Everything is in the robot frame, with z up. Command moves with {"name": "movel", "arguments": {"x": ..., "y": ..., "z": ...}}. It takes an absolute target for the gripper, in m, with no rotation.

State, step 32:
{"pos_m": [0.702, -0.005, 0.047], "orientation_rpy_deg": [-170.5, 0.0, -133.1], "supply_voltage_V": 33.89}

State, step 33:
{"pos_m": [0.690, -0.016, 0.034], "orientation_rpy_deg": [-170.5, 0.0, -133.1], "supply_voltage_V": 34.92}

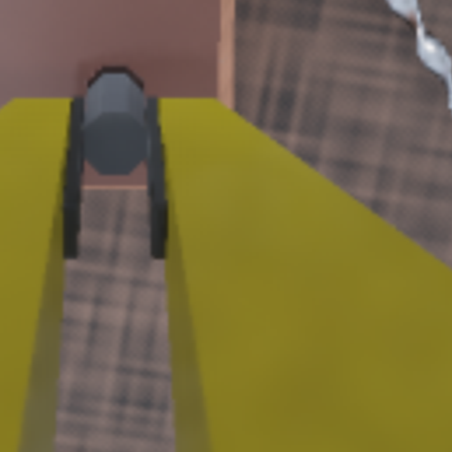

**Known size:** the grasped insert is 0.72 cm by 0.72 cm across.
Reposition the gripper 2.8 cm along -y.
{"name": "movel", "arguments": {"x": 0.690, "y": -0.044, "z": 0.034}}
